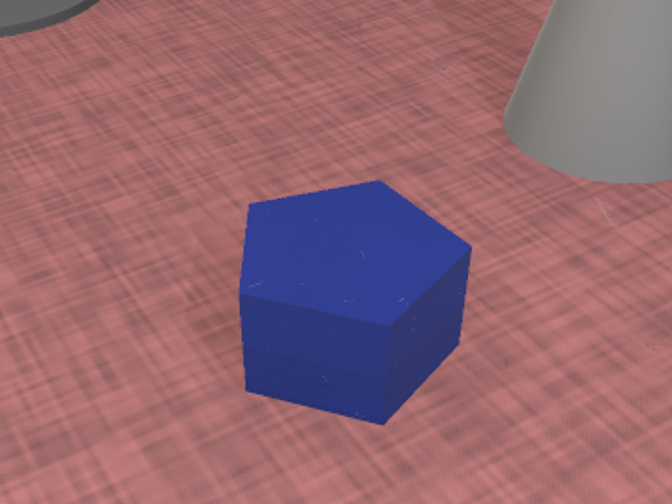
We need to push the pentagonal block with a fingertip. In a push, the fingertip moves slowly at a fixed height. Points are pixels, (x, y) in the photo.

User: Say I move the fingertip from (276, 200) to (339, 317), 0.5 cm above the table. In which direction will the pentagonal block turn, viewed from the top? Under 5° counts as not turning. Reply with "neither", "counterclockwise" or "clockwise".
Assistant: neither
